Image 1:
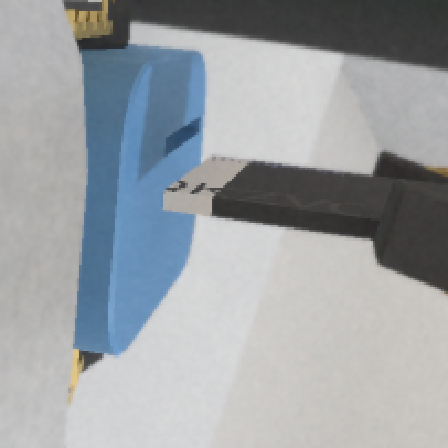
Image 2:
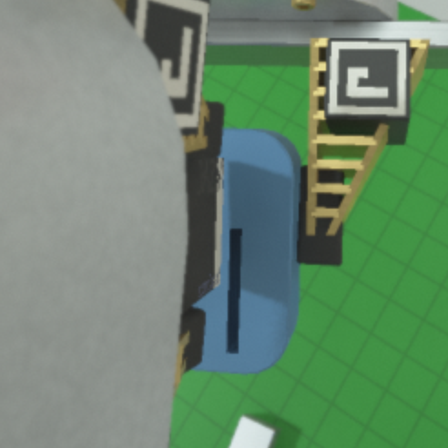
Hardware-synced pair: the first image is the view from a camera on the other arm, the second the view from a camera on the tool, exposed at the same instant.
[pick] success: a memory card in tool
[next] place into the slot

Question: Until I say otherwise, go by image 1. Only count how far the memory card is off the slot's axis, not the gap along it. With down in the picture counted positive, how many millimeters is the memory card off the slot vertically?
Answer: 5.5 mm
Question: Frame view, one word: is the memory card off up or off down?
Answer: down
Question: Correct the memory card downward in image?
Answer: No
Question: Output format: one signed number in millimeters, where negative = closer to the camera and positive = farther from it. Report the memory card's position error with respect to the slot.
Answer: -13.4
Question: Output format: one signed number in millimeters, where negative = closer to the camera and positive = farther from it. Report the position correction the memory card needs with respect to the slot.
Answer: 13.4
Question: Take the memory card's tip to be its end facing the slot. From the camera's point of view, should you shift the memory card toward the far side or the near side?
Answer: The far side
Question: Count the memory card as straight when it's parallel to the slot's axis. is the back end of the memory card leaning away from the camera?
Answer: no
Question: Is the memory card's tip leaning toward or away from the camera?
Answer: It's leaning away from the camera.
